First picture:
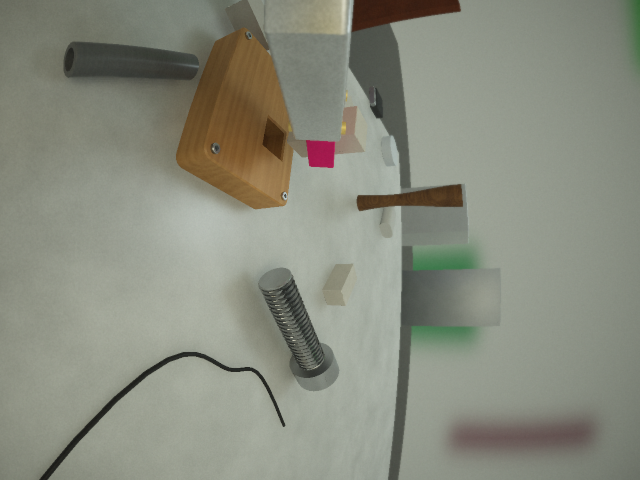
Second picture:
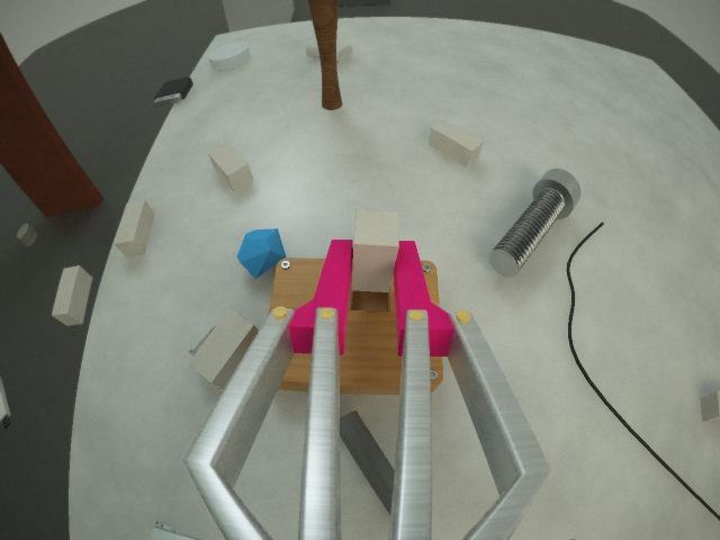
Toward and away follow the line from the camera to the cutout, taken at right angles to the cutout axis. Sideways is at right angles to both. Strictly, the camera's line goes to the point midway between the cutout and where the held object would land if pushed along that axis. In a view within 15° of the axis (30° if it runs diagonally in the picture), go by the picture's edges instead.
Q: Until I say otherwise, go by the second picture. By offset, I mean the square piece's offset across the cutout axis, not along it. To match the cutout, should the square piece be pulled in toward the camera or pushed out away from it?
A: Pulled in
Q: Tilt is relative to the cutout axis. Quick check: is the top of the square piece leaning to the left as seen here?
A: No.
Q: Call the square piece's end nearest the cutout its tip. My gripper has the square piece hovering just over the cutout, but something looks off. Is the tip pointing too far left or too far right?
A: Too far left.
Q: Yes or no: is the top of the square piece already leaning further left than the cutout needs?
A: no
